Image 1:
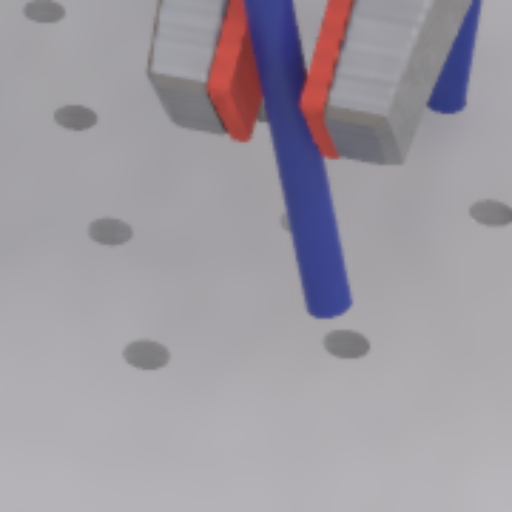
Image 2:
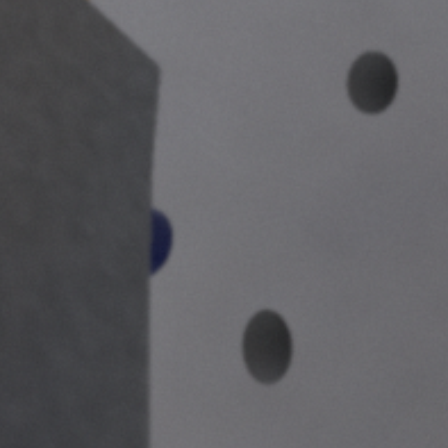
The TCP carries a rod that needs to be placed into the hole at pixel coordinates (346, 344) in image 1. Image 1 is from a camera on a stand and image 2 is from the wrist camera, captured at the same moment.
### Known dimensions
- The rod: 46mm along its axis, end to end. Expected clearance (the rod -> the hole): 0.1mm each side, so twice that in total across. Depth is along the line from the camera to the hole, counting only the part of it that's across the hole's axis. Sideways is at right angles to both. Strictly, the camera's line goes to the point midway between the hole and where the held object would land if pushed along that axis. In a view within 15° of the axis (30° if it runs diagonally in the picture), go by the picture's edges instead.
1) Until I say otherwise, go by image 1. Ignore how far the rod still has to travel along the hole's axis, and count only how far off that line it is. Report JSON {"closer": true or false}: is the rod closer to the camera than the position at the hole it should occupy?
{"closer": true}
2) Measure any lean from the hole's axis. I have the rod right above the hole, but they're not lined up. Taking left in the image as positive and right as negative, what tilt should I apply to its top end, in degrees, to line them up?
-16°
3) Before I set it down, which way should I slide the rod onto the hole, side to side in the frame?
Right
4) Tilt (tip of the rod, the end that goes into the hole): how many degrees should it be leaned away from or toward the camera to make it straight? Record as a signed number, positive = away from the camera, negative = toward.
2°
